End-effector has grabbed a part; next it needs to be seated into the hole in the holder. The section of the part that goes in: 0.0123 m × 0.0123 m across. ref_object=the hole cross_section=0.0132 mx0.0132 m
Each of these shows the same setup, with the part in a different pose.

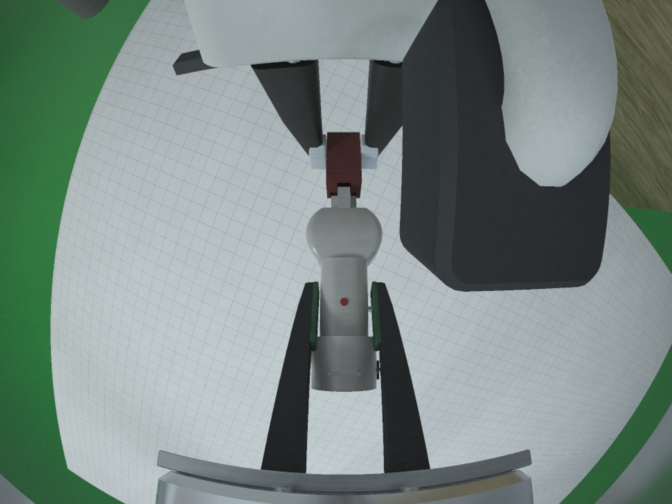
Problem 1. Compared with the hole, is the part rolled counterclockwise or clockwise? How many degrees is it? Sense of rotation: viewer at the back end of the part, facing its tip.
0°
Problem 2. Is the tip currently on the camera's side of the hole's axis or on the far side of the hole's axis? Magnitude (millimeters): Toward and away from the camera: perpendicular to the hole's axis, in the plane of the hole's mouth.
0 mm
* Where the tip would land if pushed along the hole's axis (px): (343, 189)
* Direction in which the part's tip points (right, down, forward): [0.01, -0.95, 0.33]

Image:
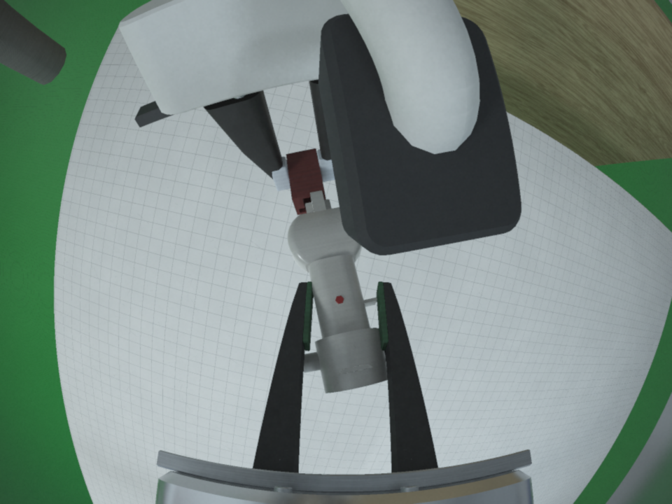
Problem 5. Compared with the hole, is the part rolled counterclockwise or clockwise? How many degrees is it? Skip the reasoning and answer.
Clockwise, 2°
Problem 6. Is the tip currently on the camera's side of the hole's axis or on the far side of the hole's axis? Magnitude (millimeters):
Camera's side, 9 mm
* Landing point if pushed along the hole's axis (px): (316, 193)
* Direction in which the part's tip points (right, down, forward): [-0.20, -0.90, 0.38]

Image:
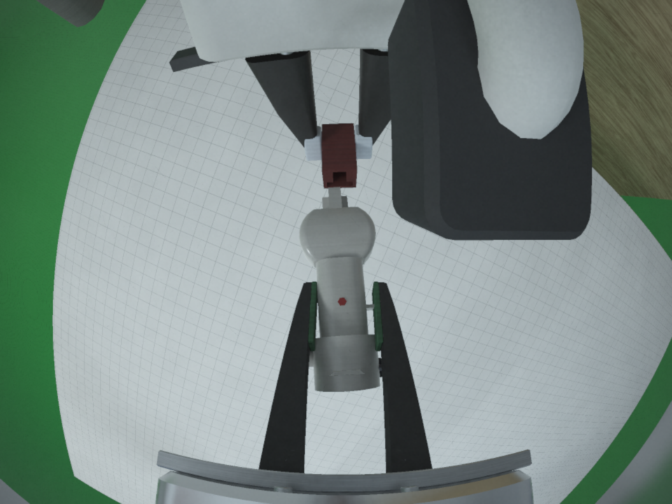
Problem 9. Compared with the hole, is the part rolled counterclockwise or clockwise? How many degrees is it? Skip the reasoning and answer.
Clockwise, 1°
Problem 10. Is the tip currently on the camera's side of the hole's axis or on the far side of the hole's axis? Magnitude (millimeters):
Far side, 1 mm
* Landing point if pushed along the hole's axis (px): (334, 180)
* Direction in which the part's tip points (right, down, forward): [-0.06, -0.94, 0.33]

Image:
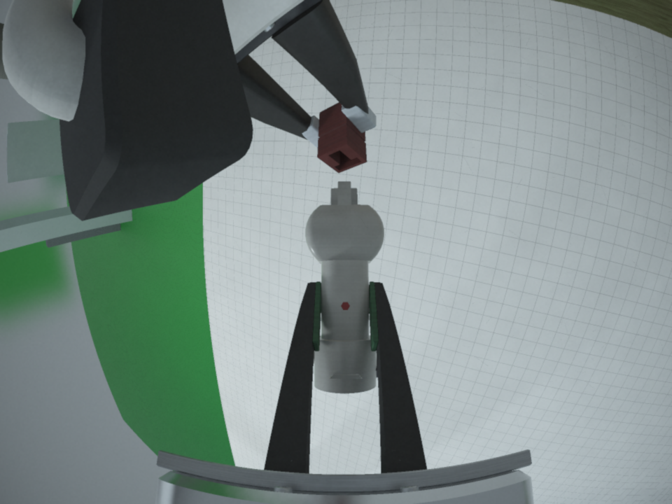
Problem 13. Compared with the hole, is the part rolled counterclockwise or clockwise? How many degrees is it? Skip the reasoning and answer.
Clockwise, 36°
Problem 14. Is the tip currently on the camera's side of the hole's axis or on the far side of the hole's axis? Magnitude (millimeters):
Far side, 3 mm
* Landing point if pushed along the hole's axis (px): (344, 163)
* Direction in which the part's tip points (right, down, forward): [0.00, -0.99, 0.15]

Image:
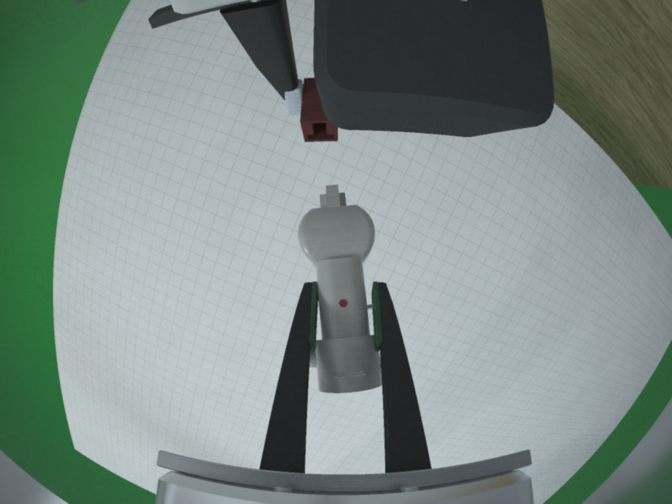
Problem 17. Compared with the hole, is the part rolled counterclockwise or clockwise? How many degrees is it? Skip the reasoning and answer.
Clockwise, 2°
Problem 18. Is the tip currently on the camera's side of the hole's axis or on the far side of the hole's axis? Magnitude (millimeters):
Far side, 12 mm
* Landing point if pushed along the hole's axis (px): (332, 146)
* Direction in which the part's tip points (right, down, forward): [-0.09, -0.96, 0.27]

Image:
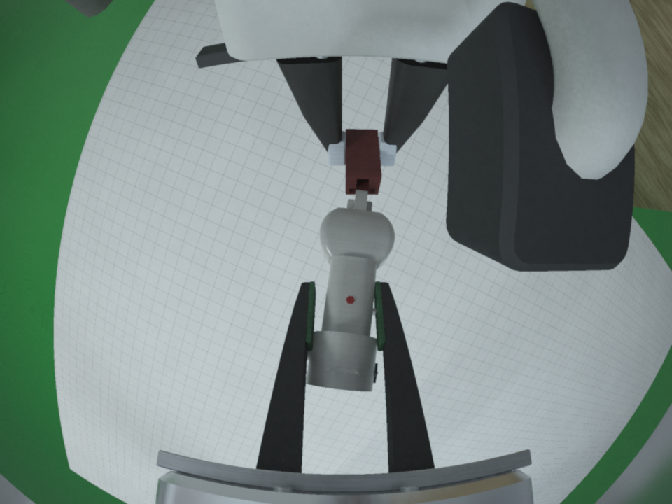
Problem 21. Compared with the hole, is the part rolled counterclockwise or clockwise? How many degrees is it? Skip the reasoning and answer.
Clockwise, 2°
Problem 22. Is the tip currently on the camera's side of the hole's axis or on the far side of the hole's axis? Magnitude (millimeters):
Far side, 2 mm
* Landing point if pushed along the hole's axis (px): (360, 188)
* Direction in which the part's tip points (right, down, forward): [0.12, -0.91, 0.38]

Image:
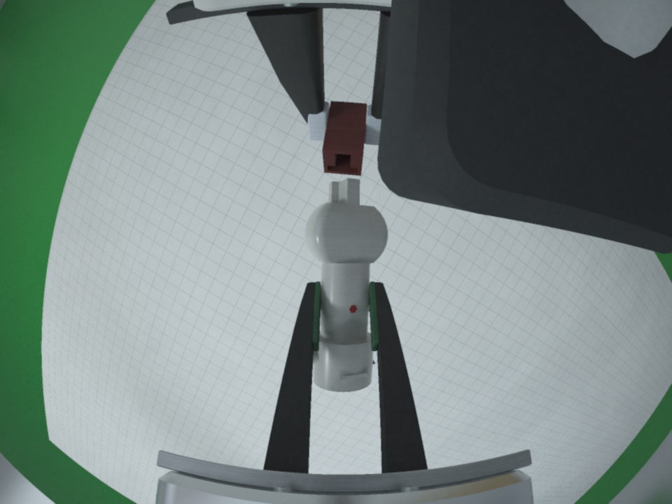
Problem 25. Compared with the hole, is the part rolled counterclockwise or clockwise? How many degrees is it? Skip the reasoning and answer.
Clockwise, 25°
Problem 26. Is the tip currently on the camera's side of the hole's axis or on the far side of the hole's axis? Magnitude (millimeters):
Far side, 5 mm
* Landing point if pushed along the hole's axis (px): (348, 171)
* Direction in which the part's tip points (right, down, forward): [0.02, -1.00, -0.01]

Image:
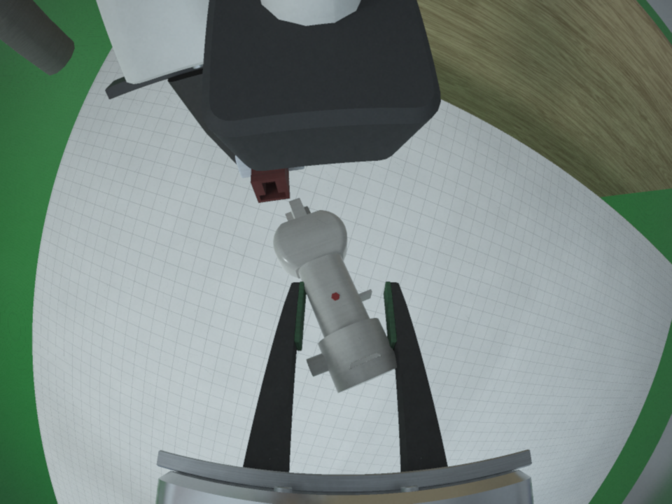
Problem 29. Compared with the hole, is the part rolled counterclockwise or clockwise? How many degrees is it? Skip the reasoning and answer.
0°
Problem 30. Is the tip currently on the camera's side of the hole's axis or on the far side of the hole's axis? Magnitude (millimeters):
Far side, 6 mm
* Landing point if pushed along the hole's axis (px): (295, 197)
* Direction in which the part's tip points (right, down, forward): [-0.37, -0.82, 0.43]
